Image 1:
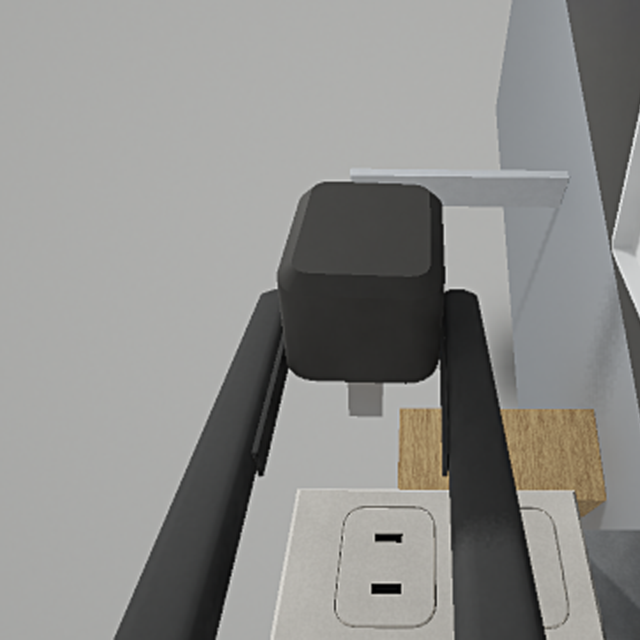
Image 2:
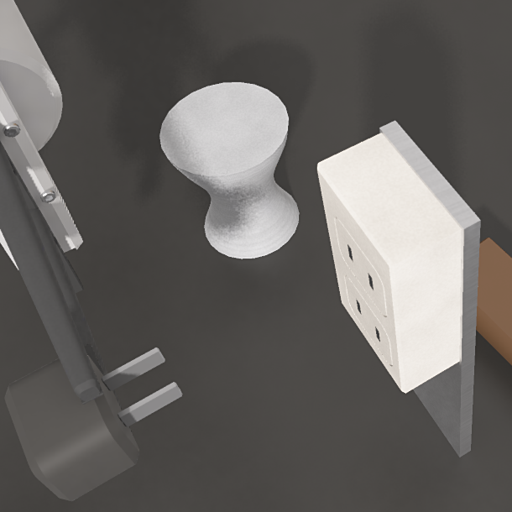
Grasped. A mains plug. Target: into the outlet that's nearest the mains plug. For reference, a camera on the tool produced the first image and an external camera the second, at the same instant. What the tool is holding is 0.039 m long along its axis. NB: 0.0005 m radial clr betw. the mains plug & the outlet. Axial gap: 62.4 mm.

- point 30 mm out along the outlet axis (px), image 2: (272, 313)
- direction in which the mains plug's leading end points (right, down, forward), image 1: [-0.04, 0.81, 0.58]
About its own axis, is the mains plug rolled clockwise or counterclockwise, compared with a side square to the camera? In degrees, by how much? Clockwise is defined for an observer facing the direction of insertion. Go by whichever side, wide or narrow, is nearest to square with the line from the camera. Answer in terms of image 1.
clockwise, 5°
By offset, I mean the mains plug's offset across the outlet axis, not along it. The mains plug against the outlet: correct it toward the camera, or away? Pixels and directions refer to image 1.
toward the camera
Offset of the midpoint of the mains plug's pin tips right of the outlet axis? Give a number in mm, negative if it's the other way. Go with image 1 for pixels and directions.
-2.2
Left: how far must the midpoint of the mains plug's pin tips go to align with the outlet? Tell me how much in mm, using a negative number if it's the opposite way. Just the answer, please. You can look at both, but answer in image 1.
-2.2
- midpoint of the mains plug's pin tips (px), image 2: (170, 370)
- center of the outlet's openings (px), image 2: (360, 267)
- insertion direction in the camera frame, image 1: [-0.01, 0.81, 0.58]
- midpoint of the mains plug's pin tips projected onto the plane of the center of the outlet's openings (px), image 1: (378, 552)
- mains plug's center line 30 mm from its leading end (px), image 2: (66, 428)
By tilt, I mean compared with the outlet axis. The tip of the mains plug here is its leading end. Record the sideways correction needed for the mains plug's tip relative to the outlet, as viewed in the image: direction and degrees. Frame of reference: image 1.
Right, 2°
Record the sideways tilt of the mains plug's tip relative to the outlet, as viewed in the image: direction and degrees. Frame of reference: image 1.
Left, 2°
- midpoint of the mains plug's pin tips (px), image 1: (368, 388)
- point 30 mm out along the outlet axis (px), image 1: (384, 494)
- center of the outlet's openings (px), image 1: (387, 562)
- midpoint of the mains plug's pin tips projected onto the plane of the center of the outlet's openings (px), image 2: (363, 268)
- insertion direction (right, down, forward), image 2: [0.84, -0.43, 0.33]
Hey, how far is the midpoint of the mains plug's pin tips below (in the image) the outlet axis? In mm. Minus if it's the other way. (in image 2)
+0.8
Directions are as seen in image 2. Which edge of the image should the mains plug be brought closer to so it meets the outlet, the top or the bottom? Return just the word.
top
